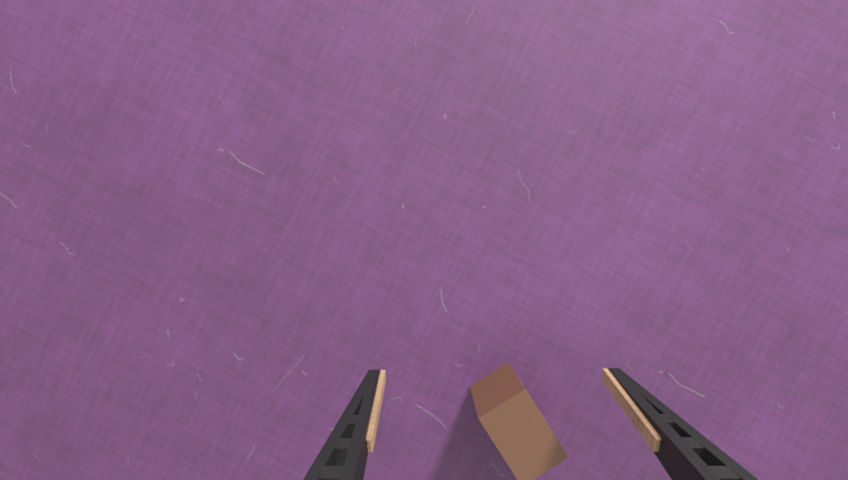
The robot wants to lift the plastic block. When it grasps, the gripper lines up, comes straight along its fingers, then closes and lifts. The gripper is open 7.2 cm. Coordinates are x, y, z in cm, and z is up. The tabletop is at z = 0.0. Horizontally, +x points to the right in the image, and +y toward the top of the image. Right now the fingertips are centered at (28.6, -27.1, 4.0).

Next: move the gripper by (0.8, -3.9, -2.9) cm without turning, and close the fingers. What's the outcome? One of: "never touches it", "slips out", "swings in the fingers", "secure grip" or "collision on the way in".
slips out
